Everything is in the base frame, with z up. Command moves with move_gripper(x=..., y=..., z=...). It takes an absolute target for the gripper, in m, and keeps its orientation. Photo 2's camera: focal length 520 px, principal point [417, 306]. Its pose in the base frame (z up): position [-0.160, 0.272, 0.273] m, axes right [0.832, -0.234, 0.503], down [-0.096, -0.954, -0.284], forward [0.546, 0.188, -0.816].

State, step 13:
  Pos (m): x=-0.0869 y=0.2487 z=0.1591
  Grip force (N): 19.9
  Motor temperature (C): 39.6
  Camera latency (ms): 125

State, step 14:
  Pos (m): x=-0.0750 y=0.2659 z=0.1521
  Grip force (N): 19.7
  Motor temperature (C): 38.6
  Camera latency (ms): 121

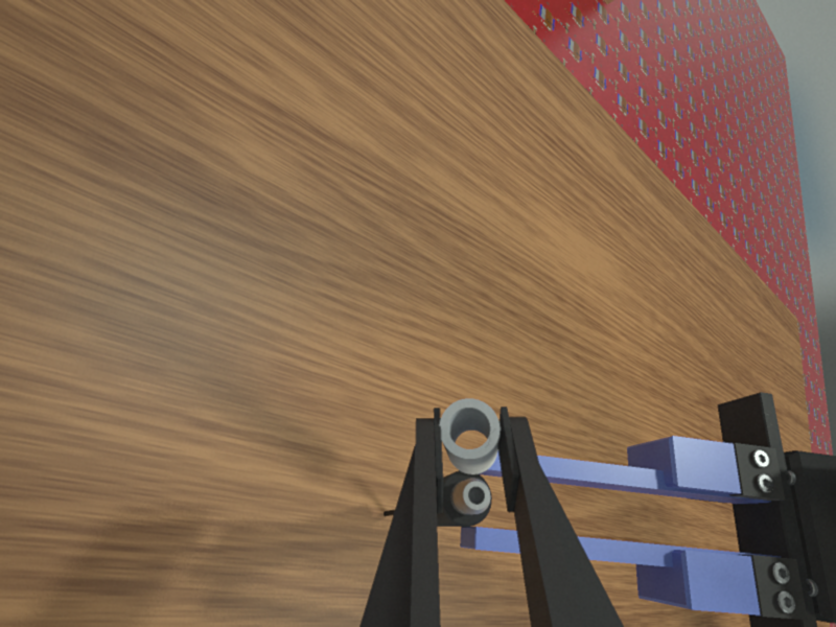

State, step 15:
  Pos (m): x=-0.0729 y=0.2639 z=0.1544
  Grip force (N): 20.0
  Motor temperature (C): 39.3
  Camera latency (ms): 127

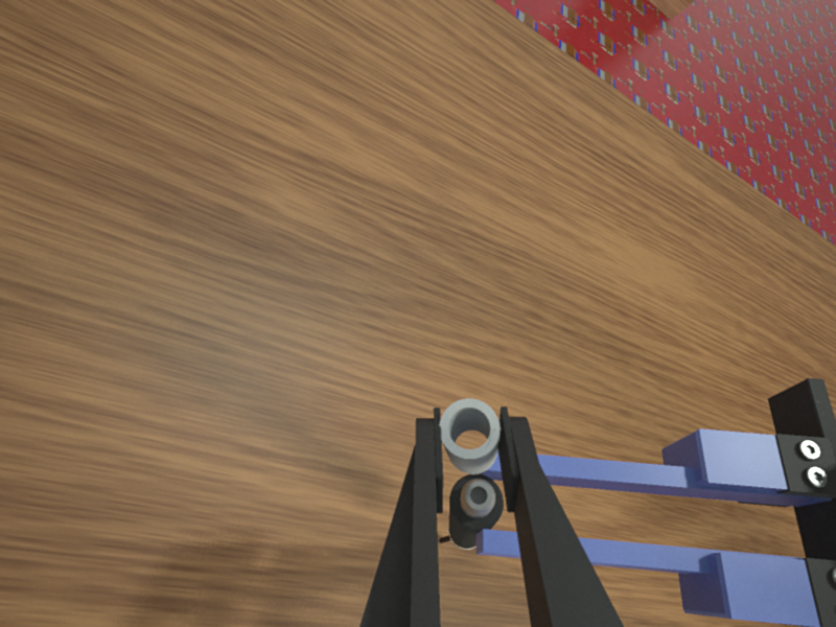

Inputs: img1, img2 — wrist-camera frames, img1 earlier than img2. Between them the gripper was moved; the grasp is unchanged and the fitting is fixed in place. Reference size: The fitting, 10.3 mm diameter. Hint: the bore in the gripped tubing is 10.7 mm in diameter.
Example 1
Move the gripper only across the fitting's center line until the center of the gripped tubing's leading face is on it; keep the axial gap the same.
move_gripper(x=-0.0764, y=0.2511, z=0.1569)
